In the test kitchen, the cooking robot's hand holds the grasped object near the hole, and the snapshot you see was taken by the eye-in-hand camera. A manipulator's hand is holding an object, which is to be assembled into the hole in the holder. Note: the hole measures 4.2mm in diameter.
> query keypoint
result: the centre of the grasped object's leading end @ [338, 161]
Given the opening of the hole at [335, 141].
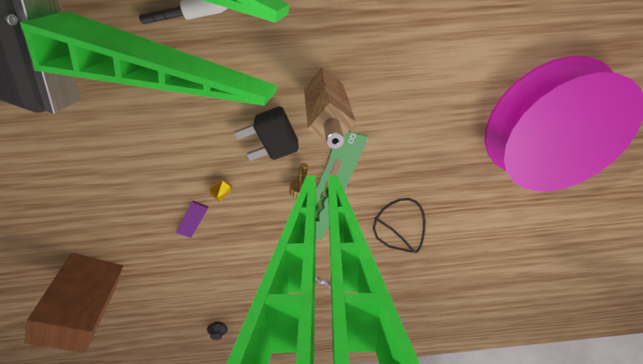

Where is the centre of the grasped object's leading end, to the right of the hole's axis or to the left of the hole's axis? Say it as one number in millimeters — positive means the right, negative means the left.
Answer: -0.8
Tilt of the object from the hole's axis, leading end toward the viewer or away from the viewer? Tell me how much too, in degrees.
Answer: Away, 10.1 degrees
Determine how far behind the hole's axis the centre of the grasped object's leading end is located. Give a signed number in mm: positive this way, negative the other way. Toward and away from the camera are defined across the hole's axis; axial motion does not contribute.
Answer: -0.5
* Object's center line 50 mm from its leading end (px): [318, 213]
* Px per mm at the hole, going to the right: 1.7
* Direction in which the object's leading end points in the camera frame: [0.21, -0.49, 0.85]
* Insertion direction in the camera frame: [-0.08, -0.59, 0.80]
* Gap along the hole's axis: 22.2 mm
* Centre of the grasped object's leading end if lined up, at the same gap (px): [339, 161]
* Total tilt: 17.8 degrees
